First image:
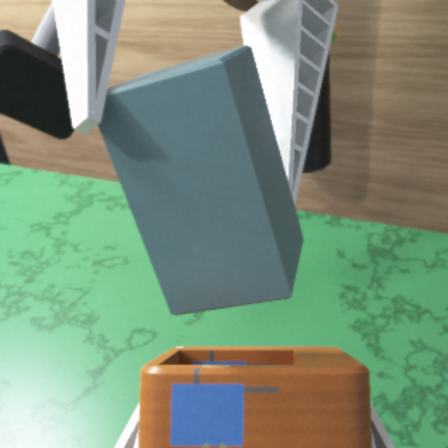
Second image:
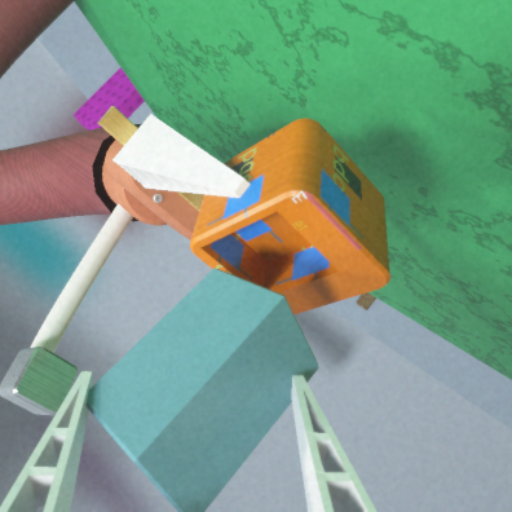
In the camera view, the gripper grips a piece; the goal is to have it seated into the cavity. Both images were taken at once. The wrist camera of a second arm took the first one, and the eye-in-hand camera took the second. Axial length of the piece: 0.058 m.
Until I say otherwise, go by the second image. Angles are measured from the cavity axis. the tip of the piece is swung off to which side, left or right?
right
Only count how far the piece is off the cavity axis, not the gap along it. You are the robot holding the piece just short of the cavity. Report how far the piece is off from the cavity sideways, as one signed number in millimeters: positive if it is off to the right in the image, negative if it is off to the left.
+1.8 mm
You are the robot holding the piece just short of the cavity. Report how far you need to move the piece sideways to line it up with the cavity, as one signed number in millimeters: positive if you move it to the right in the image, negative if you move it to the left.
-1.8 mm
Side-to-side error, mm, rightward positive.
1.8 mm
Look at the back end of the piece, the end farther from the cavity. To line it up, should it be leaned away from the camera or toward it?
Toward it
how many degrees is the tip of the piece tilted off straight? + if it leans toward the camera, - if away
+9°
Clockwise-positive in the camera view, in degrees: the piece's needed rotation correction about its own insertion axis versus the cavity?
-14°
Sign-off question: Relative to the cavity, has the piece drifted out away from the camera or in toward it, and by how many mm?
Out away from the camera, 1.7 mm
